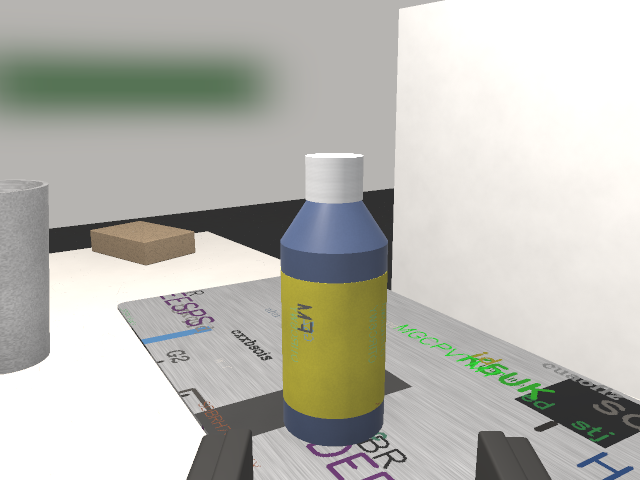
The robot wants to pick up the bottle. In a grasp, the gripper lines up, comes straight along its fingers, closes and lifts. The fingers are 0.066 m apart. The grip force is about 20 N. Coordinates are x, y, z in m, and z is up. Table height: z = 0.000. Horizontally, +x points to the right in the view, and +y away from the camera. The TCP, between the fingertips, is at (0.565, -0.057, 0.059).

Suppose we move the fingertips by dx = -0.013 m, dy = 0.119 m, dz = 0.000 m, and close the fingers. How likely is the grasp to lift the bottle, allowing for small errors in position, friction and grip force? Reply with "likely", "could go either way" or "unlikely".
could go either way
